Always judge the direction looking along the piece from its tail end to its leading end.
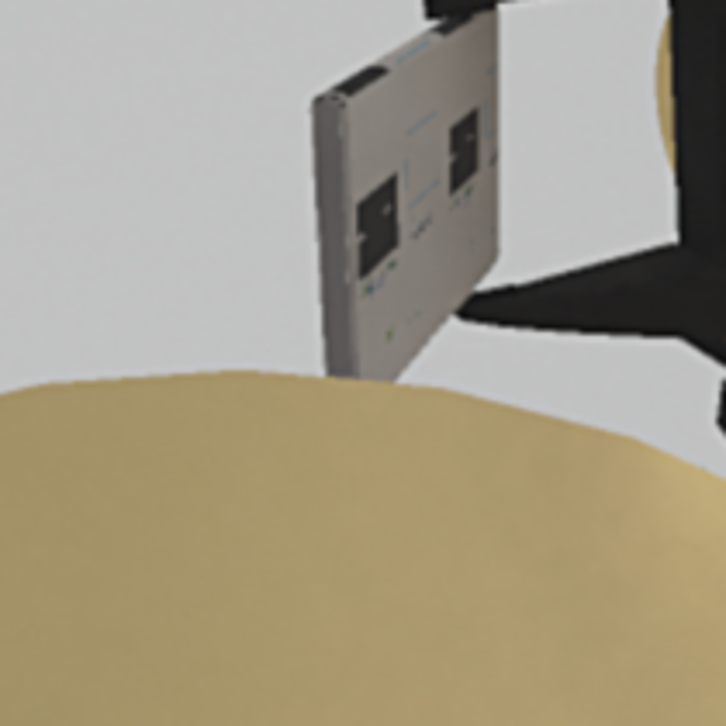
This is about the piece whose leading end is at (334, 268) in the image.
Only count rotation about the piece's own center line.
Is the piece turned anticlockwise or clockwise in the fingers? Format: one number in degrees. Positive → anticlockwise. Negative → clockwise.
4
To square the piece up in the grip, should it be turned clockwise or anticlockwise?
Clockwise
